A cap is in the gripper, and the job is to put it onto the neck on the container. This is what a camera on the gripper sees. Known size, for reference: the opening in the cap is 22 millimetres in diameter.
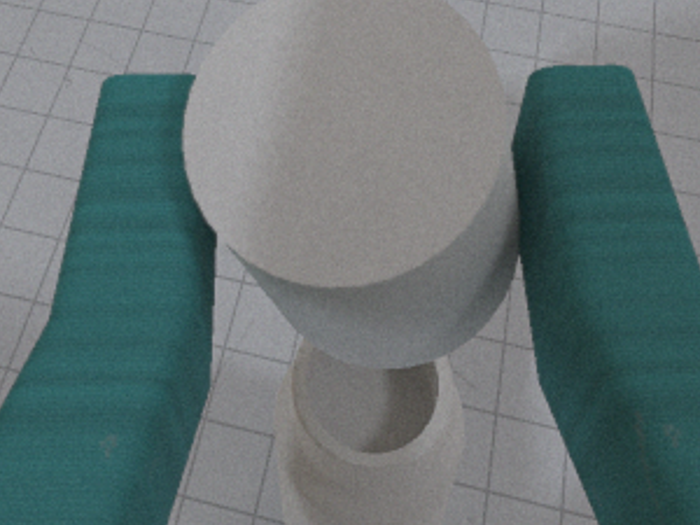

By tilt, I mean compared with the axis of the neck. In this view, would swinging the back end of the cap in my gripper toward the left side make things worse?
Yes
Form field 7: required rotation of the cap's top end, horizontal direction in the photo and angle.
Right, 9°
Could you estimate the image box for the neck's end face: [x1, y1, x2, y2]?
[295, 303, 450, 465]
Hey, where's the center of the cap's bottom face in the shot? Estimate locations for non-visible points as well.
[387, 227]
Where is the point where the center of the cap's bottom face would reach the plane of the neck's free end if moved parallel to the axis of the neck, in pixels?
[373, 384]
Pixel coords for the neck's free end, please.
[372, 380]
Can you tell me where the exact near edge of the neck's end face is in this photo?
[364, 465]
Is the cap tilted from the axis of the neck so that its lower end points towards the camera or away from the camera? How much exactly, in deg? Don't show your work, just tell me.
away, 8°
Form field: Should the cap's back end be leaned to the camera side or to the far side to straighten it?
The back end should be leaned 8° to the far side.
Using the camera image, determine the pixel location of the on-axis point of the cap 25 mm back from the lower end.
[347, 131]
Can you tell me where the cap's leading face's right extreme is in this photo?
[520, 237]
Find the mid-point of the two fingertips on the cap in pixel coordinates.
[365, 127]
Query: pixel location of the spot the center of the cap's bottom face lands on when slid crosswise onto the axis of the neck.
[386, 222]
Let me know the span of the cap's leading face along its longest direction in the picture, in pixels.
267 px
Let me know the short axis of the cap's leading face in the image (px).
260 px
